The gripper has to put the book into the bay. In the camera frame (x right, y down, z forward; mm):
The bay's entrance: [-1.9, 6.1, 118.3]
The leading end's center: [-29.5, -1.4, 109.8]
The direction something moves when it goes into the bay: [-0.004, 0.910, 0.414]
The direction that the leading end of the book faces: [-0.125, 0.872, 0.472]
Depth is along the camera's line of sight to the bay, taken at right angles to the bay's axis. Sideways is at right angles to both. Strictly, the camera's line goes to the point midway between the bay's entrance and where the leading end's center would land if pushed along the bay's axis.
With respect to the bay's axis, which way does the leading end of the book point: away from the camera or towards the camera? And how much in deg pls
Away, 4.9 degrees
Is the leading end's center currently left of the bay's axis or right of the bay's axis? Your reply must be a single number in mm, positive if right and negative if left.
-28.1
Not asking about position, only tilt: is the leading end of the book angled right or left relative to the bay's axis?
Left
